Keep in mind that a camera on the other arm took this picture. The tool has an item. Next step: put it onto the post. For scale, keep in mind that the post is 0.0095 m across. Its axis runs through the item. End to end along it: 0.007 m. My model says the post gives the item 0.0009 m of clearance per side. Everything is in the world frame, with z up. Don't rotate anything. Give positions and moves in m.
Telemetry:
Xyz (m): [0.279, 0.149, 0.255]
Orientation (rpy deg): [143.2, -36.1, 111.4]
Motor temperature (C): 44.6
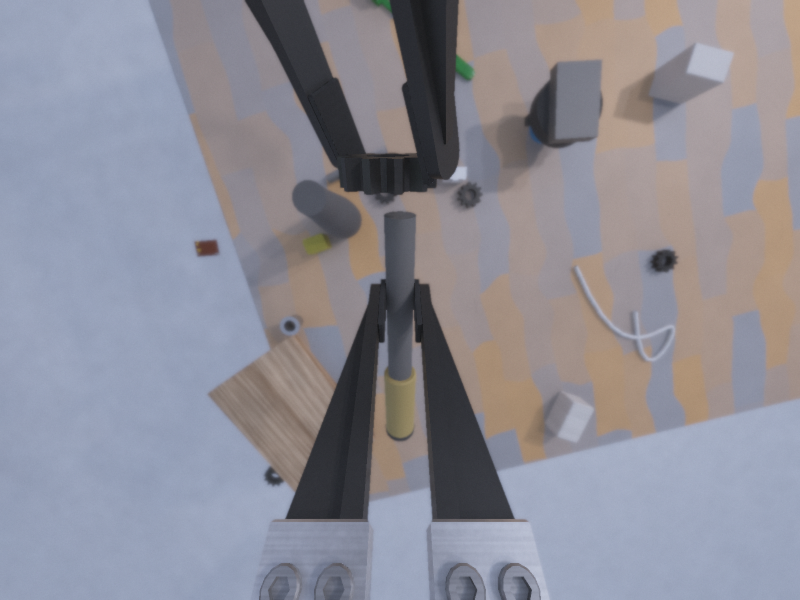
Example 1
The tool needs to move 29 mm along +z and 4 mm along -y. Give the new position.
[0.279, 0.145, 0.284]
